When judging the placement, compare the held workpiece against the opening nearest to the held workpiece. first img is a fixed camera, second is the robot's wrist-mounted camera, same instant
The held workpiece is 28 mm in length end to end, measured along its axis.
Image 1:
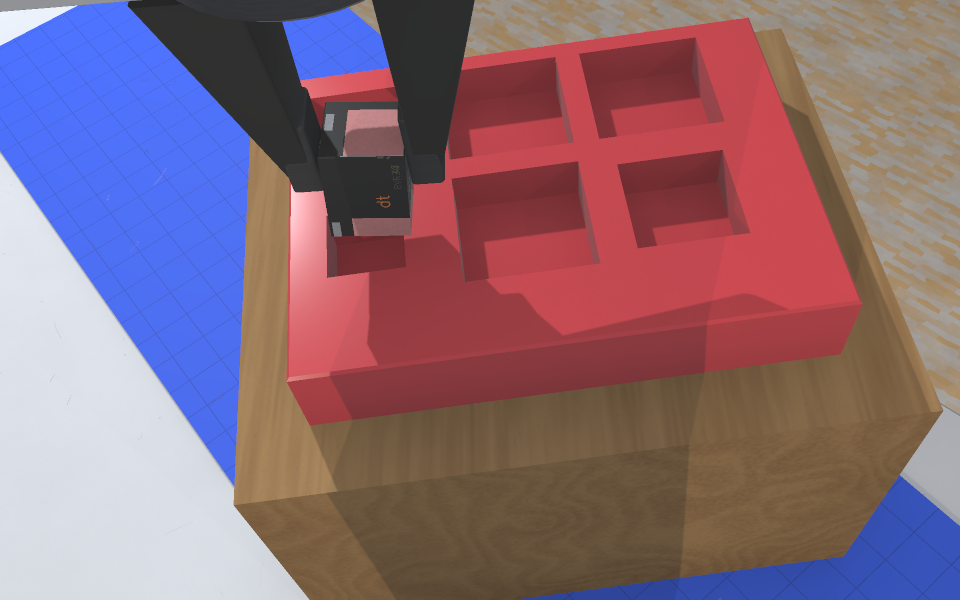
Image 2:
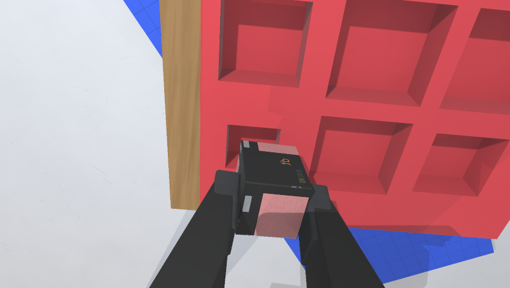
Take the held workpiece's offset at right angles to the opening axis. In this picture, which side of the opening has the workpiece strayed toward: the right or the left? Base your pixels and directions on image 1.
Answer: It has strayed toward the right.

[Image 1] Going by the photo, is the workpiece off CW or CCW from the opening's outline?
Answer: It's off 5° CW.

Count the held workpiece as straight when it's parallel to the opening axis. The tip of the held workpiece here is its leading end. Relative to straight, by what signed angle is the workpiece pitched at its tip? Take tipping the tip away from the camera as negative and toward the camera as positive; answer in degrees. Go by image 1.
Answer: +3°

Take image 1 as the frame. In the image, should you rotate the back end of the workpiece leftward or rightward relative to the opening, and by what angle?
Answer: Leftward, 6°
